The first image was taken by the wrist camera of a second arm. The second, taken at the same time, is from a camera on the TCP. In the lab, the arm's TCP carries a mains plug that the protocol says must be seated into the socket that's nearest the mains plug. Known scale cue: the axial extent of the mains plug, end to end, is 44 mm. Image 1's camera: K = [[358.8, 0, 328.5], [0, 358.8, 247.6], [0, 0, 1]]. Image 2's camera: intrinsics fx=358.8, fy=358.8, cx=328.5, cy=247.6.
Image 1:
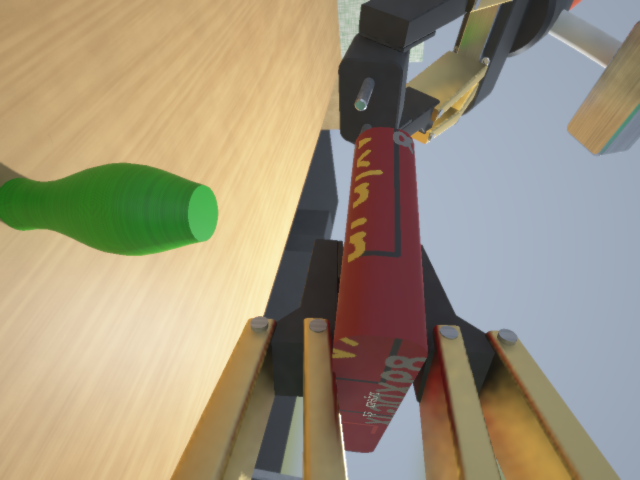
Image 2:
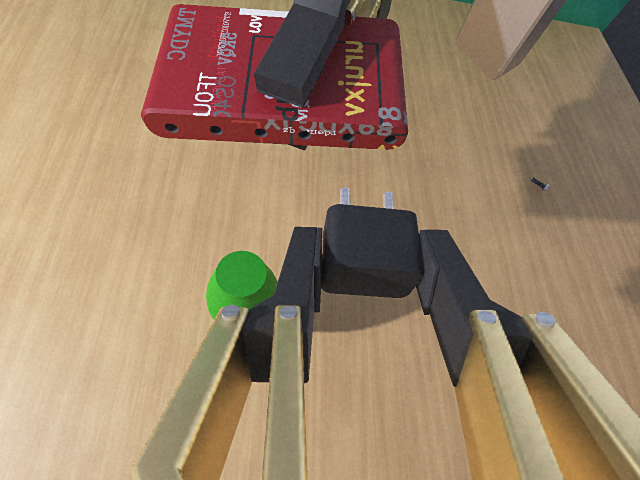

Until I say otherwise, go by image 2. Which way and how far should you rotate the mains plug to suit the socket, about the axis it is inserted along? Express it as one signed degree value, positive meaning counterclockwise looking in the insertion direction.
+3°

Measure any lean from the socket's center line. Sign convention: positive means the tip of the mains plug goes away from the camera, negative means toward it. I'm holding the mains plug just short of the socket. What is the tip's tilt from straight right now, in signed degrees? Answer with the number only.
8

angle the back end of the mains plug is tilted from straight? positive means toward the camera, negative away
+8°

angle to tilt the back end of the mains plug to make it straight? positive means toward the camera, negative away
-8°

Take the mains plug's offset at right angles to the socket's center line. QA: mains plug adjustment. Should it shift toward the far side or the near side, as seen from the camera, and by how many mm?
Near side, 6.9 mm

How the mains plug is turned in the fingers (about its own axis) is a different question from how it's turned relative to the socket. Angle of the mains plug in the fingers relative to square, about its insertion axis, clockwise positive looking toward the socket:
+7°

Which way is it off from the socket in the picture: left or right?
Left

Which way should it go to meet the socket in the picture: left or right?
Right
